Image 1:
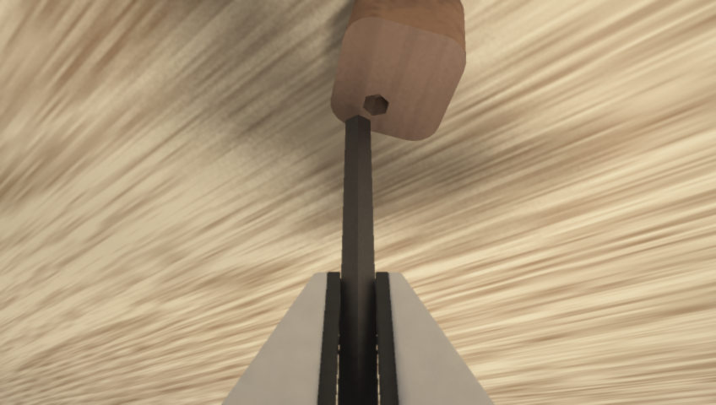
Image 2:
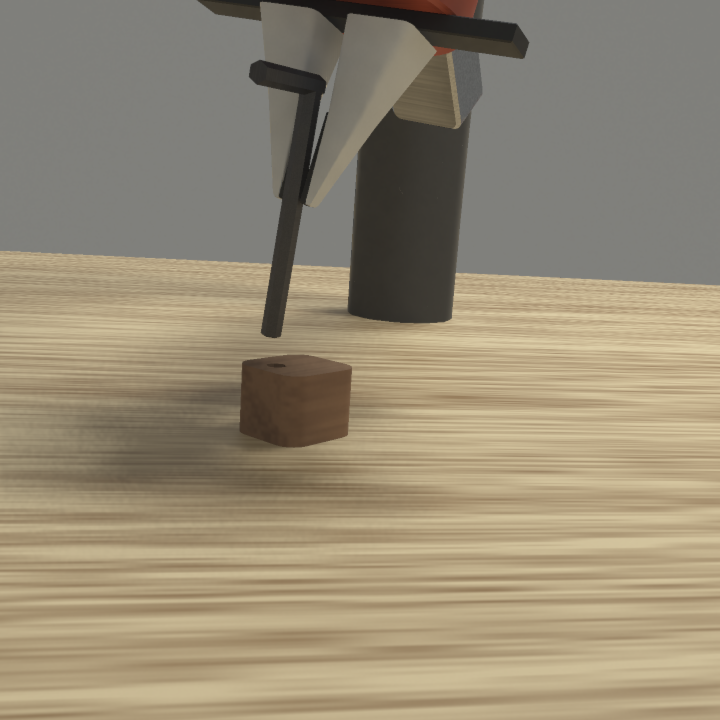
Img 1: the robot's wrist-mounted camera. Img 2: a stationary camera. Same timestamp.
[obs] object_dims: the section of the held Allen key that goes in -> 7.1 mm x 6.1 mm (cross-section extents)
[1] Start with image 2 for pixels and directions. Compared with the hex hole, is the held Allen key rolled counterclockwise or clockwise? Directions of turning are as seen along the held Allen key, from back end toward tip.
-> Counterclockwise
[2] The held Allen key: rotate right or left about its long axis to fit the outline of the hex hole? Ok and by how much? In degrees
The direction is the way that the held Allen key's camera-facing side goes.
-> Left, 12 degrees
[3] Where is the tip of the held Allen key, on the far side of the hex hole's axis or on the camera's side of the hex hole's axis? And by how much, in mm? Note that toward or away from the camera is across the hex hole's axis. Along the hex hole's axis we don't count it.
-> Far side, 3 mm
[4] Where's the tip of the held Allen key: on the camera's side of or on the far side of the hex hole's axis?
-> Far side
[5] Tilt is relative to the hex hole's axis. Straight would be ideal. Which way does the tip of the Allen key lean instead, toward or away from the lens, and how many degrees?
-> Away from the lens, 4°
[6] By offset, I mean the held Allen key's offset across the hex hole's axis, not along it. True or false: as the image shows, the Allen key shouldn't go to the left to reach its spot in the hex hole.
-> True
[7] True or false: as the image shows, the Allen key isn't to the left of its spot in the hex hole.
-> False
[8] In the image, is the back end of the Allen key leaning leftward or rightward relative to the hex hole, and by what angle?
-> Rightward, 7°
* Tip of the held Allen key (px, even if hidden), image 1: (357, 124)
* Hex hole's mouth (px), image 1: (375, 105)
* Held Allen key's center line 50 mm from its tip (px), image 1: (357, 301)
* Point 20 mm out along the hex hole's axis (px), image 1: (366, 155)
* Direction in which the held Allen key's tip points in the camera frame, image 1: [0.00, -0.74, 0.67]
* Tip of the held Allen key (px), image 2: (270, 335)
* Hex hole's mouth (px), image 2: (276, 365)
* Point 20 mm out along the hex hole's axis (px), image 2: (279, 307)
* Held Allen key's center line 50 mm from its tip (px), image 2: (294, 190)
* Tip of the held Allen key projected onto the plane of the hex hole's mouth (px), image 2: (269, 363)
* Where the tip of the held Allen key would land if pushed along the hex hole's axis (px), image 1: (363, 101)
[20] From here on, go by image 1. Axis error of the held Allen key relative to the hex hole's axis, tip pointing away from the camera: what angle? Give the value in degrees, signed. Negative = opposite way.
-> 1
